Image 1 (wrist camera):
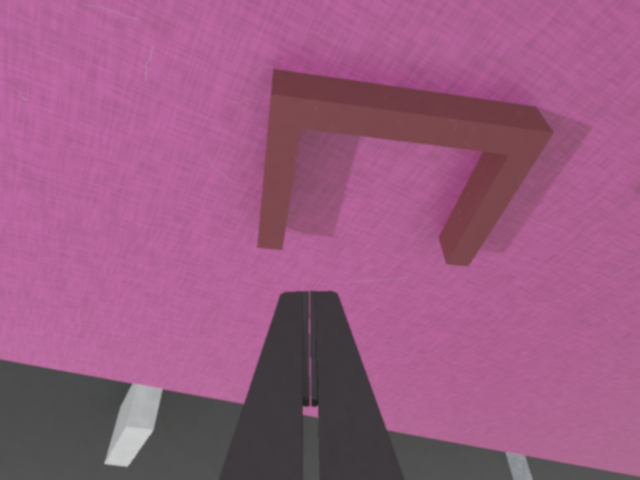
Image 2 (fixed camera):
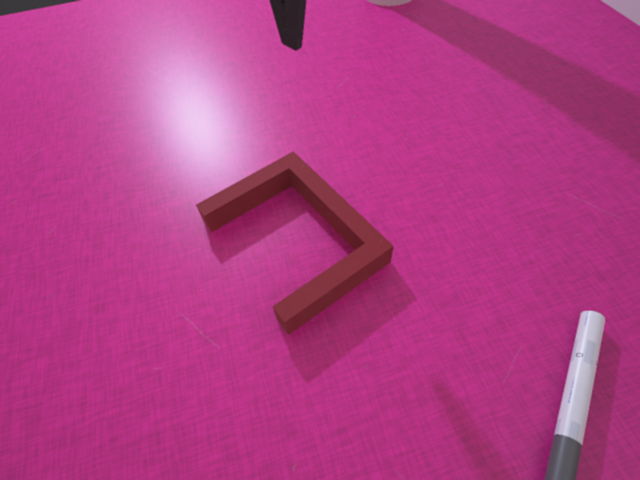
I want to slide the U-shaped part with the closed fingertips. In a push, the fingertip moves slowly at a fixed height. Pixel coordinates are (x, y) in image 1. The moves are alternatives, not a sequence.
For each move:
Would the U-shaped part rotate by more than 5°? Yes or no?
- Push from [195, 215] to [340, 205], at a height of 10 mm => Yes
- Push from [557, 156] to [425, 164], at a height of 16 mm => No
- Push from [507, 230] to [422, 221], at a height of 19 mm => Yes
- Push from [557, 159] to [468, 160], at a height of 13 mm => No
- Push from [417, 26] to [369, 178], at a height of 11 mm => Yes
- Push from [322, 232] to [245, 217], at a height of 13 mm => Yes
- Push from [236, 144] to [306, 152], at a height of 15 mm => No
